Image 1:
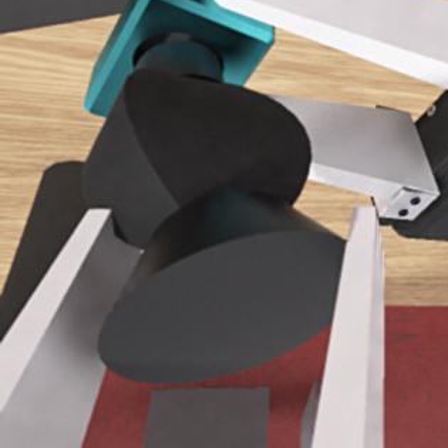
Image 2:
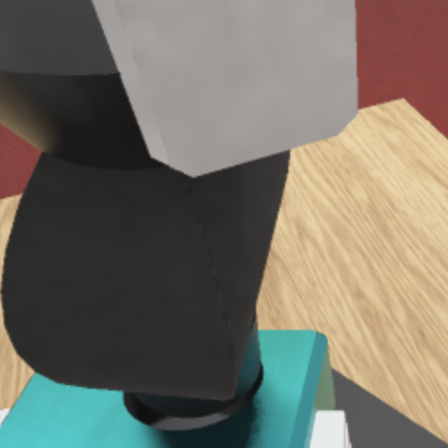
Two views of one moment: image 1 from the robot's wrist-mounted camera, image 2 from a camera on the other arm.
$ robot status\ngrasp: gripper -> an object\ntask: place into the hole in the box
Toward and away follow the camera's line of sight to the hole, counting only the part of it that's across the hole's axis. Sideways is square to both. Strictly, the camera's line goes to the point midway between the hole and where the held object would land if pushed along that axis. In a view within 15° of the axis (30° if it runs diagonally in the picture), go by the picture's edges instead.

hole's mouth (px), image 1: (179, 65)
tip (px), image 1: (177, 70)
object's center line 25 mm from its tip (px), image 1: (196, 141)
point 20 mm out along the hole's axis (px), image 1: (170, 122)
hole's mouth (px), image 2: (194, 381)
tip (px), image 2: (195, 366)
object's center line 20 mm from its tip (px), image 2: (179, 280)
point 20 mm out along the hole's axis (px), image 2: (168, 276)
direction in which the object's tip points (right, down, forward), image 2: [-0.09, 0.67, 0.74]
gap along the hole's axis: 2.6 mm
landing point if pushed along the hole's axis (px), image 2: (198, 379)
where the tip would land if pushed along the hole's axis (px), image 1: (178, 63)
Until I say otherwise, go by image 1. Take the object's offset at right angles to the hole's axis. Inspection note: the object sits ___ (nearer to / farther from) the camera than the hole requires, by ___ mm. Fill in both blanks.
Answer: Nearer to, 0.7 mm
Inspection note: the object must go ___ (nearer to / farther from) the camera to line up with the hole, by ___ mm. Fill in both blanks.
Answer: Farther from, 0.7 mm
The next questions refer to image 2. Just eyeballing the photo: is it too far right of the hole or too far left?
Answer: It's too far right.
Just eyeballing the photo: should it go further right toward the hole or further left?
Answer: It should go further left.
